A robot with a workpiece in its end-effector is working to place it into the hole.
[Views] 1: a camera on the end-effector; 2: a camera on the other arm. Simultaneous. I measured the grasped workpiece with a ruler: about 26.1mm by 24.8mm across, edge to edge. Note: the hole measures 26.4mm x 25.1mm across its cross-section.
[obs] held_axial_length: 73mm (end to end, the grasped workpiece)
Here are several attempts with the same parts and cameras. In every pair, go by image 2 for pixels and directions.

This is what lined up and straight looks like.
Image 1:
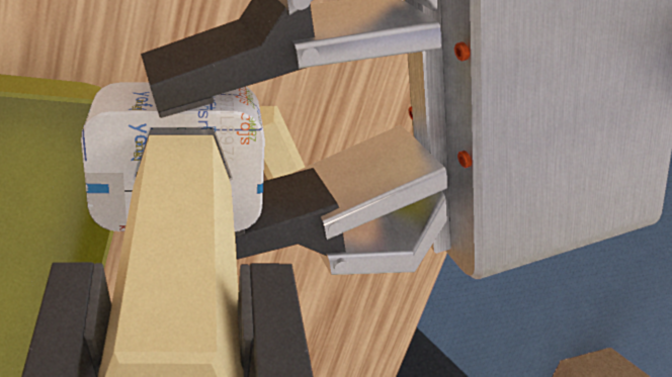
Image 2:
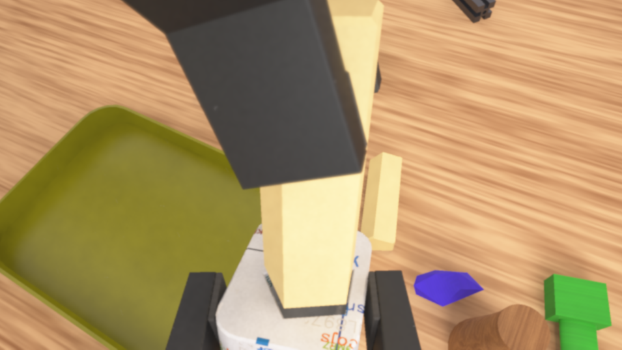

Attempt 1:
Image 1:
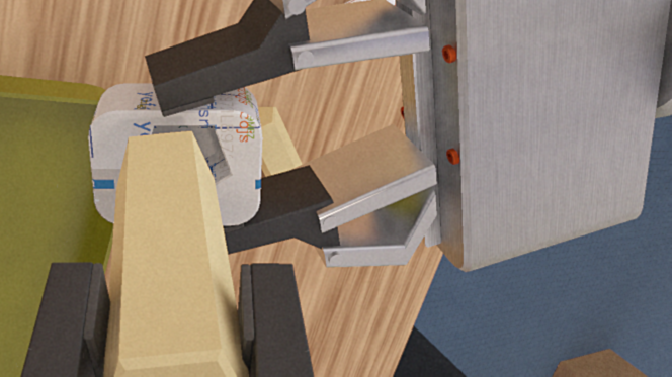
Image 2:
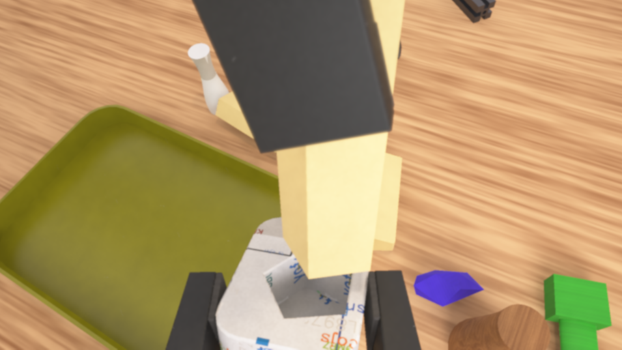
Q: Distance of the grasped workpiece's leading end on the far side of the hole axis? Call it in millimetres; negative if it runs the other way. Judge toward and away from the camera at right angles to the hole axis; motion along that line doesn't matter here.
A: 4.3
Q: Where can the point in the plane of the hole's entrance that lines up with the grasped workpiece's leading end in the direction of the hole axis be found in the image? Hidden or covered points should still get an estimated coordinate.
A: [329, 272]
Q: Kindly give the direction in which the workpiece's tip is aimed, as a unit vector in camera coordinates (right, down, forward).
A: [0.00, 0.78, 0.63]

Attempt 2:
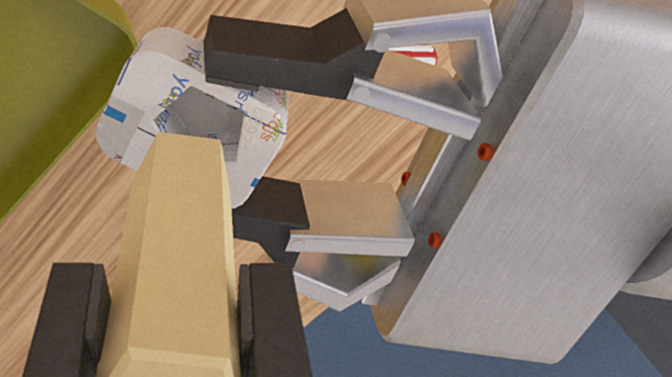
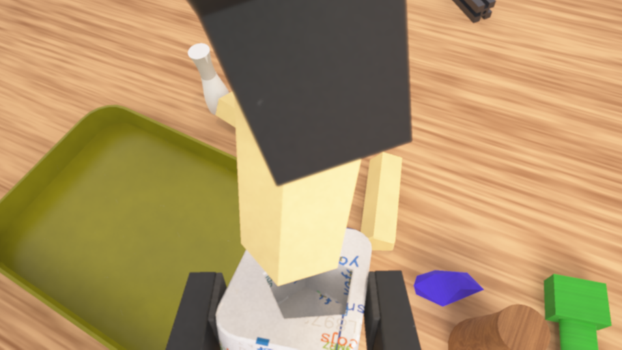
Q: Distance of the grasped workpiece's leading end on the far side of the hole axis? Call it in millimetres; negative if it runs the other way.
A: 1.1
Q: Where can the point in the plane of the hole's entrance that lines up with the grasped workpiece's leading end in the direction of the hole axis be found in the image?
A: [292, 279]
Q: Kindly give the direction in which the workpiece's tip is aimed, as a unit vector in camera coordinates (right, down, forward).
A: [-0.09, 0.73, 0.67]

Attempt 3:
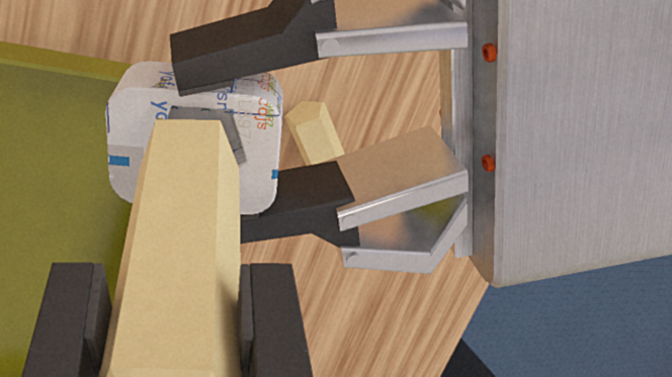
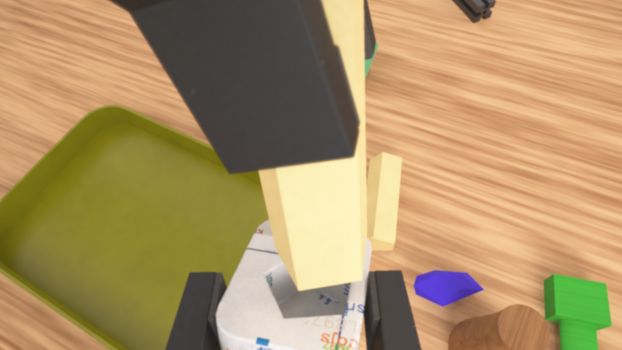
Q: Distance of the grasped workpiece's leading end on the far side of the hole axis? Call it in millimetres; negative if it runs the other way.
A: 1.1
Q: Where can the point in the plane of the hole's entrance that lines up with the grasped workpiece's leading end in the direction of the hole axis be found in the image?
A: [322, 280]
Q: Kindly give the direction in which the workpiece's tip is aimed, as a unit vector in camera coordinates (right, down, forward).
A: [0.09, 0.78, 0.62]
